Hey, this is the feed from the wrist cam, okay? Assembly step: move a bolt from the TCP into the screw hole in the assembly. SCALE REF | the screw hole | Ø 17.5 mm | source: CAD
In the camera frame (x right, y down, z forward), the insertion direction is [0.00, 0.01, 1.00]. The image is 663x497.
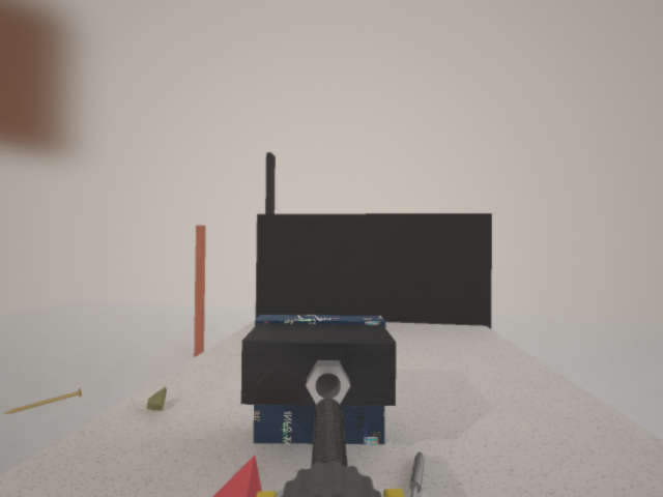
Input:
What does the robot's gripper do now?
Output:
It's lined up and straight, so slide it straight in.
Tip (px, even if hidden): x=328, y=410
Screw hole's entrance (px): x=328, y=385
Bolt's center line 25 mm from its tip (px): x=328, y=434
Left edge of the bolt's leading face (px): x=315, y=411
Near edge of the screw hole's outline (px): x=327, y=373
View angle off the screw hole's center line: 22°
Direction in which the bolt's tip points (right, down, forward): [0.00, 0.01, 1.00]
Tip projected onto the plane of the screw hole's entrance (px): x=327, y=386
